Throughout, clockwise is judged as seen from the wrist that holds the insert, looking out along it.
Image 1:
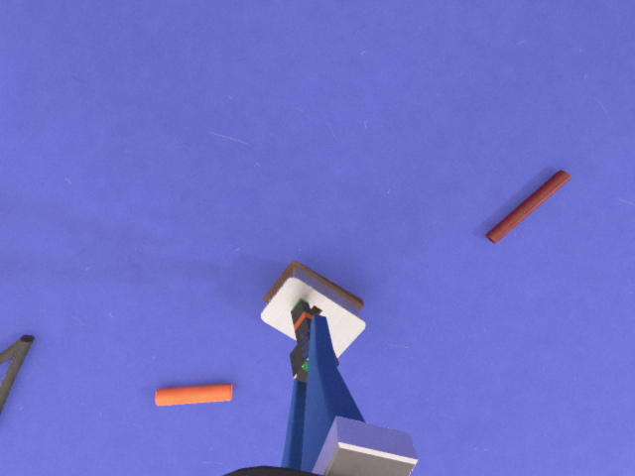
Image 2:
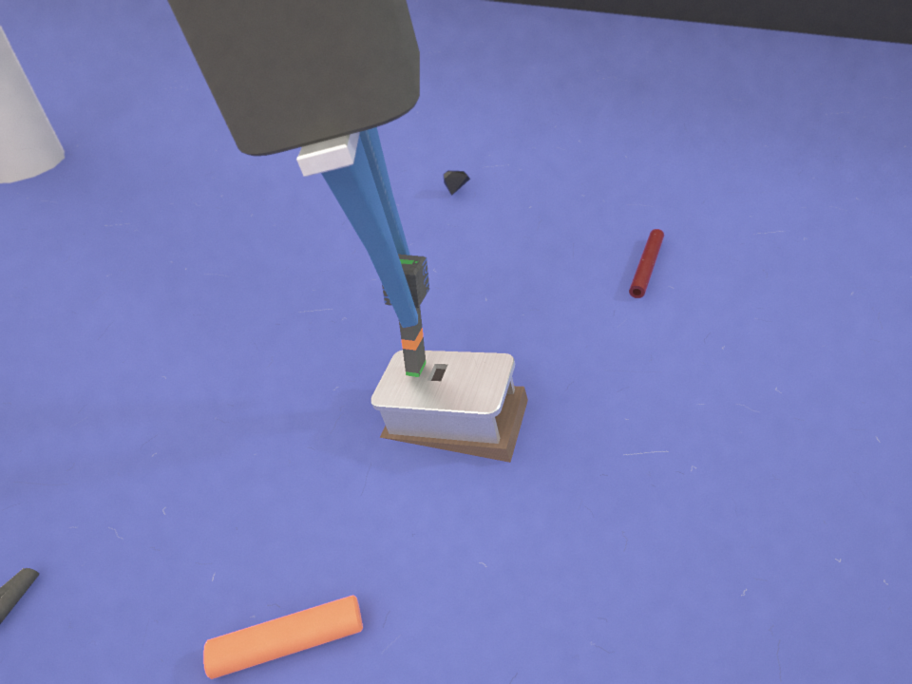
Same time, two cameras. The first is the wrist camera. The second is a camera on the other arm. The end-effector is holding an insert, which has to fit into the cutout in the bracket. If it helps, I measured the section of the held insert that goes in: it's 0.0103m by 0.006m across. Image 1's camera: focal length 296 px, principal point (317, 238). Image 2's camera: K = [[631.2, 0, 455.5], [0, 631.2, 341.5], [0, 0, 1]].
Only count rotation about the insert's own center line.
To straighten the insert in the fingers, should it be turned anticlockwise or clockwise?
anticlockwise
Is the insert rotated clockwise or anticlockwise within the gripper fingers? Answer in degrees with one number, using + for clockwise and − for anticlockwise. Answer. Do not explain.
18
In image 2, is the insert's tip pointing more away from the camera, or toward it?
away
